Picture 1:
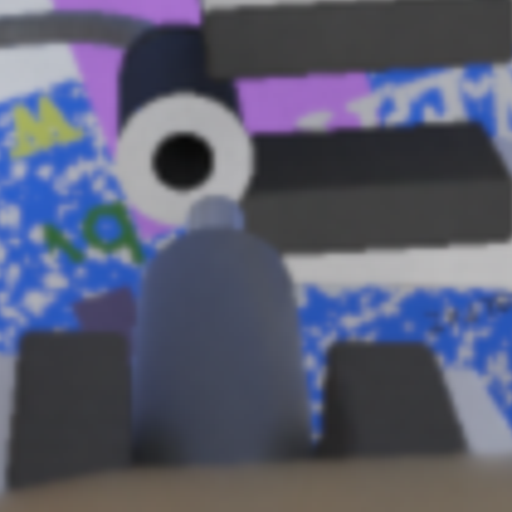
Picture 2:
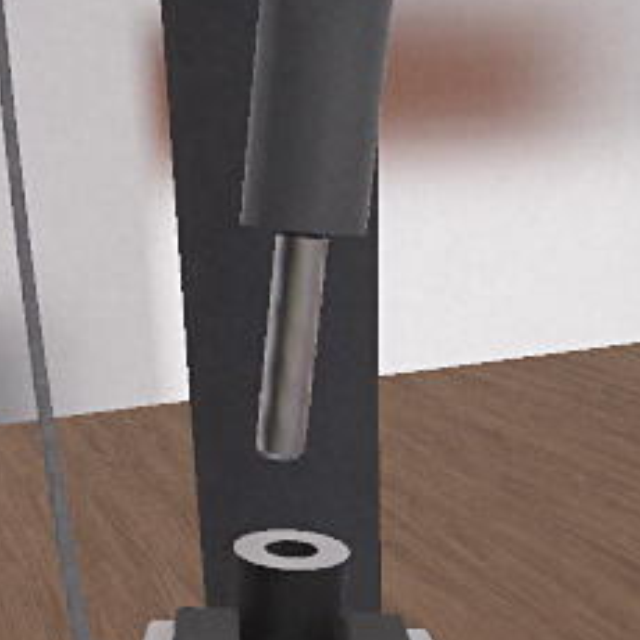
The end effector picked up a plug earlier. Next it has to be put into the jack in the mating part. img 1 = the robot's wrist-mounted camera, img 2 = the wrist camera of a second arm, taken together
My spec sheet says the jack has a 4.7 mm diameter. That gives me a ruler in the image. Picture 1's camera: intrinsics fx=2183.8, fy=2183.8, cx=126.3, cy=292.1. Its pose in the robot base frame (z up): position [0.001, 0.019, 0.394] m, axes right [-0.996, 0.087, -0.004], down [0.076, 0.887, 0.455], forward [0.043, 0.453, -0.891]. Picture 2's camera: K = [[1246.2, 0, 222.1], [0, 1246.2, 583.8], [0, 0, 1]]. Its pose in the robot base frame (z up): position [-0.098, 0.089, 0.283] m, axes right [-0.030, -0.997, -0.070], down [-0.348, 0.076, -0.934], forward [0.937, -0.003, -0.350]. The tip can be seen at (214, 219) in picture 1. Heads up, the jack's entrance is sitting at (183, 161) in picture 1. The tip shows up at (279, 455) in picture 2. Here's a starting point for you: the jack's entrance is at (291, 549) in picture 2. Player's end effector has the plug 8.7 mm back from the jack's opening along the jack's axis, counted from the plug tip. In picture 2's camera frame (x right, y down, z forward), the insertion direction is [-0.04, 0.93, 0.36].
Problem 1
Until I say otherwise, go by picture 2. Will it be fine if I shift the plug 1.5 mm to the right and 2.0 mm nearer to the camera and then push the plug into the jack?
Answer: Not yet. That move goes the wrong way. Swing the plug's tail end 2.7 degrees to the left, pivoting on its tip. Move the plug 1.5 mm to the right and 2.0 mm further from the camera. Then push it straight in.
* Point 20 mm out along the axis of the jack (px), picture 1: (191, 255)
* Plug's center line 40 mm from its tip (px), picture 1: (220, 436)
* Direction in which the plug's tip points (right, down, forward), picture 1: [0.03, -0.31, 0.95]
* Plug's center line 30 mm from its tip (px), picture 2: (320, 60)
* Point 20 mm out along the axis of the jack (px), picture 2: (305, 314)
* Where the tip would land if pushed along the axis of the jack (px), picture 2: (273, 556)
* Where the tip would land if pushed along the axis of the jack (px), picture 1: (209, 180)
